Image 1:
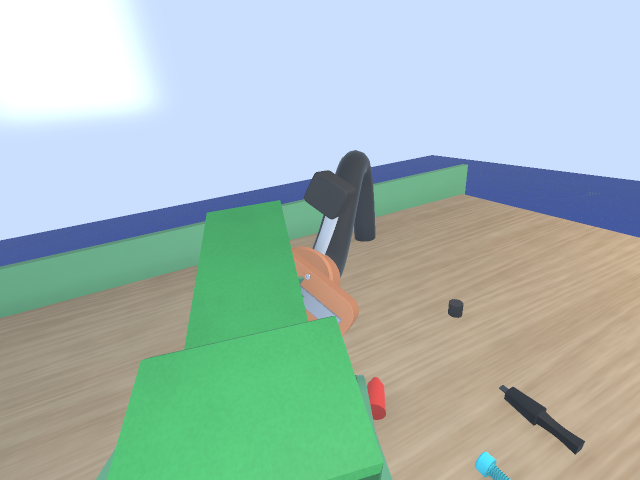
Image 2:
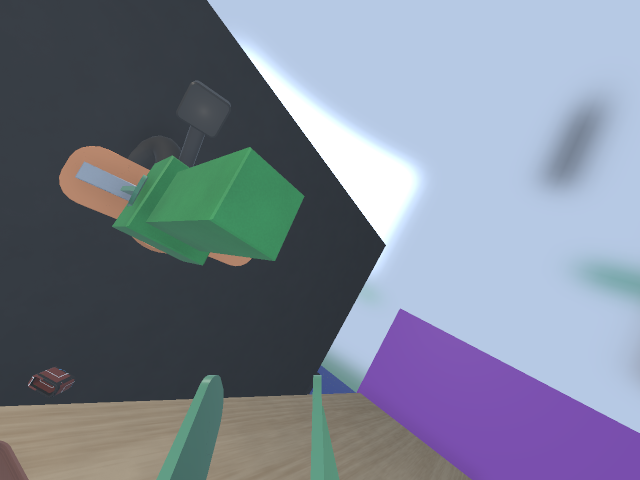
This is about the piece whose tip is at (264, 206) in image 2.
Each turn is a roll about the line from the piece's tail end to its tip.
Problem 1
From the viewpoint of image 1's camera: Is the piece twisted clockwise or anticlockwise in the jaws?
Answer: Anticlockwise
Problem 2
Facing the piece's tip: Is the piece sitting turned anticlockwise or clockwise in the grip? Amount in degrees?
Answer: Clockwise, 4°
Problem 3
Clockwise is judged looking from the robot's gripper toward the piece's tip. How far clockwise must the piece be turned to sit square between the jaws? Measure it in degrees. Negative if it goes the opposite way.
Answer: 4
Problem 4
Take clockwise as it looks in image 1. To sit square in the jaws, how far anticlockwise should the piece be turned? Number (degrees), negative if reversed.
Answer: -4
